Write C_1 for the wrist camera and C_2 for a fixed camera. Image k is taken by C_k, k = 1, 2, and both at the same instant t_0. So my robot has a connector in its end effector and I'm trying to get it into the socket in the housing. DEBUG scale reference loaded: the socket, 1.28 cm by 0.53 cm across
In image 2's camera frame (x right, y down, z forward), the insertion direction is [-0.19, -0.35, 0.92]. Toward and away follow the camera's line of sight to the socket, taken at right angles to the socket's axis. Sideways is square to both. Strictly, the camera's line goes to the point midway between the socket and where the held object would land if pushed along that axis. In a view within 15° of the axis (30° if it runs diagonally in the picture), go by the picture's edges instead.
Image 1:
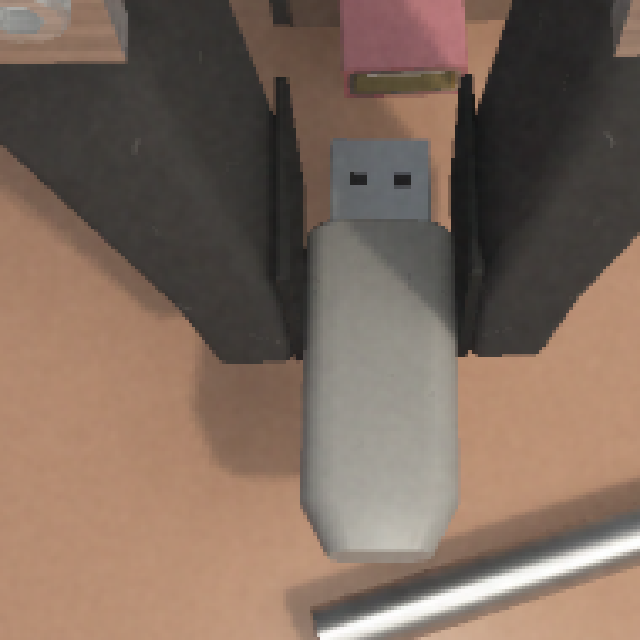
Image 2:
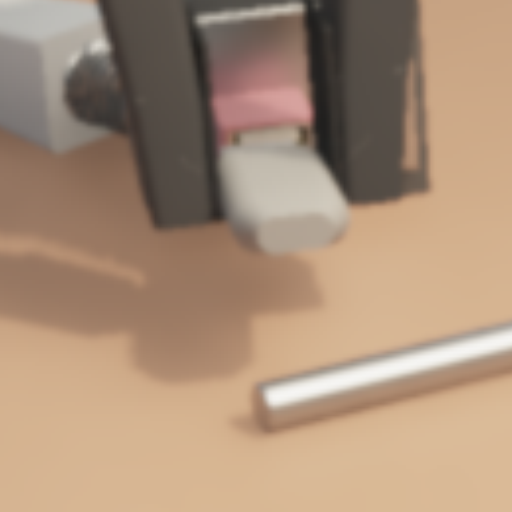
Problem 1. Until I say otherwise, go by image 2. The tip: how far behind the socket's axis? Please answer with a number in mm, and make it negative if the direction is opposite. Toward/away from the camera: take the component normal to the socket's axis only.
-3
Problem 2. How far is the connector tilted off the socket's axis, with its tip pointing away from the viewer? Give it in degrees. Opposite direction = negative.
8
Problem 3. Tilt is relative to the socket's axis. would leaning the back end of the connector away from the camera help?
yes
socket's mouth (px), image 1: (405, 82)
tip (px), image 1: (380, 147)
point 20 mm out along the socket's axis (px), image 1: (415, 231)
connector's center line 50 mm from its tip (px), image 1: (380, 547)
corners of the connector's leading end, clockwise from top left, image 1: (330, 137), (430, 138), (429, 157), (332, 156)
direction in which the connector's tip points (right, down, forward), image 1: [-0.03, -0.92, 0.38]
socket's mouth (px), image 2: (271, 145)
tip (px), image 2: (258, 156)
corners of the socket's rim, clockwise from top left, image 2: (231, 135), (308, 125), (310, 155), (233, 165)
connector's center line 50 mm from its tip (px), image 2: (295, 231)
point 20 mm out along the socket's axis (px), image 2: (293, 187)
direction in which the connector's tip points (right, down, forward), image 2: [-0.13, -0.24, 0.96]
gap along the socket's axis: 10 mm
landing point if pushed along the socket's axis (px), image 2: (248, 137)
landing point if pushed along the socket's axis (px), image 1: (376, 76)
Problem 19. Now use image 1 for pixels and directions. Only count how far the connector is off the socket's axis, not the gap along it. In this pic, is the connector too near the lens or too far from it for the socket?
Too near
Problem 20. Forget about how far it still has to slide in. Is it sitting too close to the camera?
Yes
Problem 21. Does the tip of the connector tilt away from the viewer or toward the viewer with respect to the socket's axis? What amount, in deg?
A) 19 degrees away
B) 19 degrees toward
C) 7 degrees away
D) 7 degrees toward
C
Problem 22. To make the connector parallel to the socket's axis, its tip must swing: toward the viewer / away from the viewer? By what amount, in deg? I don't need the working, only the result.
toward, 7 degrees
